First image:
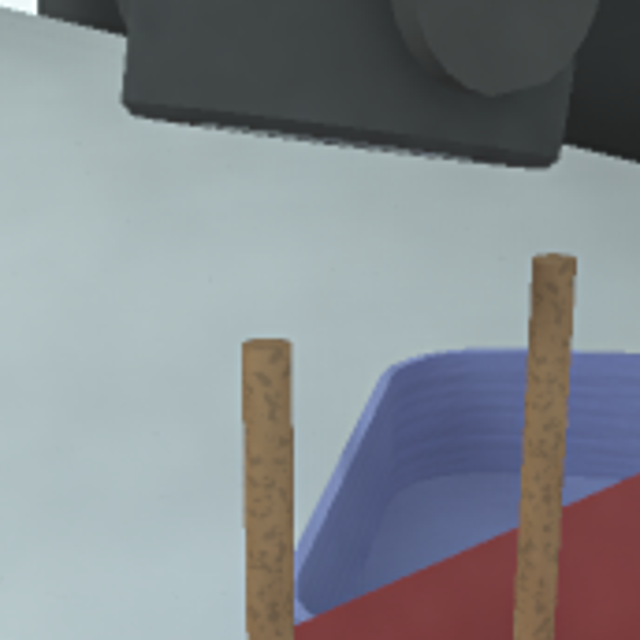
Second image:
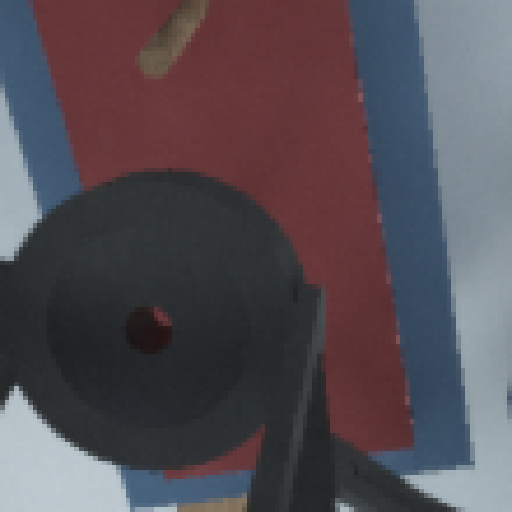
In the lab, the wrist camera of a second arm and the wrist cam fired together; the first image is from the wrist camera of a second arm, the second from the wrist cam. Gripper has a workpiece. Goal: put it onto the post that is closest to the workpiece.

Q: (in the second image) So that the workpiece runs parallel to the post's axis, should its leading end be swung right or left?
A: left
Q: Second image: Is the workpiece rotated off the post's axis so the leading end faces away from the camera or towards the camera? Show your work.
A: Leading end at [173, 305]
10 mm back along its center line: [152, 326]
If it were straight, that would be at [159, 345]
The difference has a component of 15.5 px towards the camera
At about 8.23 px/mm, that's 15.5 / 8.23 = 1.9 mm
Its rear end leans asin(1.9 / 10) = 11° that way, so its leading end points away from the camera
=> away
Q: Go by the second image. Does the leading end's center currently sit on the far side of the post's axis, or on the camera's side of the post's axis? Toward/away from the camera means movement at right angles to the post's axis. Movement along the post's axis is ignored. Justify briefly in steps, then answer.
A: The second image: leading end at [173, 305], post at [216, 326]
The first image: leading end at [338, 142], post at [266, 344]
Let g be the gap along the axis, d the offset away from the second image's camera, and s the offset to the right in the second image
s ≈ -5.7 mm
In the second image it looks -1.2 mm out along the axis: 0.46 g + 0.89 d + 0.04 s = -1.2
In the first image it looks 14.1 mm out along the axis: 0.96 g - 0.09 d - 0.25 s = 14.1
Solving: g = 12.5 mm, d = -7.6 mm
=> camera's side
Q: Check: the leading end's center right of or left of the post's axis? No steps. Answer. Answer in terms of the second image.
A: left
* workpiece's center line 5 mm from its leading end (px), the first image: [348, 69]
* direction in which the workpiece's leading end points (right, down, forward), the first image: [-0.12, 0.95, 0.28]
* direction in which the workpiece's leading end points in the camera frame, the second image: [0.04, -0.24, 0.97]
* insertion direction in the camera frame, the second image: [-0.01, -0.45, 0.89]
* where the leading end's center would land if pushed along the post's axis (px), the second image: [188, 262]
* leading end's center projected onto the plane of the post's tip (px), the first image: [337, 315]
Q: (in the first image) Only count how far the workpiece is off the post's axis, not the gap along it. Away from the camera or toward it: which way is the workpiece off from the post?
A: away
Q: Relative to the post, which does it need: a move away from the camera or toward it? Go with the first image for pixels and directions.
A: toward
